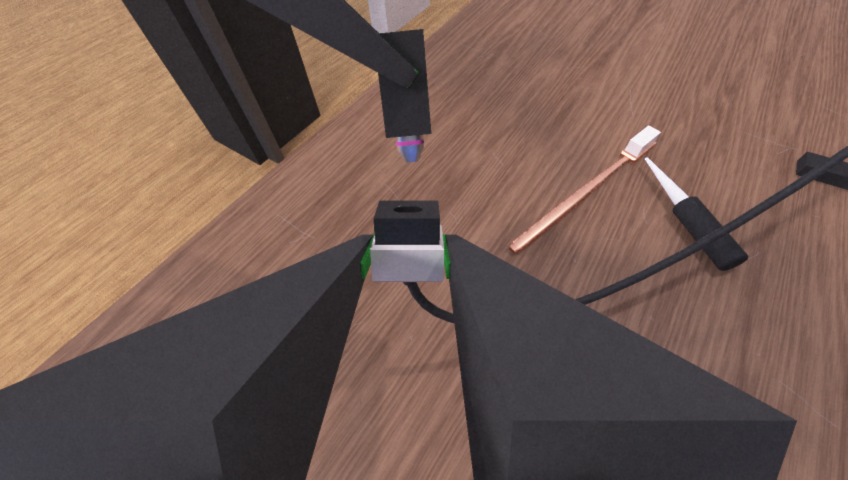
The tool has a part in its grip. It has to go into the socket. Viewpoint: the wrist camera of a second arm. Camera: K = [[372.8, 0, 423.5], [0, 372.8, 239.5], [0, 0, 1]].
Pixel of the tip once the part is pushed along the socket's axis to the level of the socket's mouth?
(412, 209)
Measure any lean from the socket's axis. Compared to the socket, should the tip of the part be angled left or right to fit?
Left.
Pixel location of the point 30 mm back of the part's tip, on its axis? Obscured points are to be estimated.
(401, 61)
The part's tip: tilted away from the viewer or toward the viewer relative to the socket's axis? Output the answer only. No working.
Toward
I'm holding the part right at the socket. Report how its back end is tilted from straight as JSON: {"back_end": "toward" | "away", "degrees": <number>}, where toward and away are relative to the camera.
{"back_end": "away", "degrees": 4}
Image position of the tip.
(411, 161)
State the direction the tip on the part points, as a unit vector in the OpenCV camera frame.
[0.09, 0.92, 0.37]
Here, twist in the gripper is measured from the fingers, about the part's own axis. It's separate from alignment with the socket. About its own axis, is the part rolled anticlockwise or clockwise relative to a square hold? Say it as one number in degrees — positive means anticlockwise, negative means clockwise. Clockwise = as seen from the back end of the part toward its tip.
0
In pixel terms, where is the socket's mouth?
(407, 208)
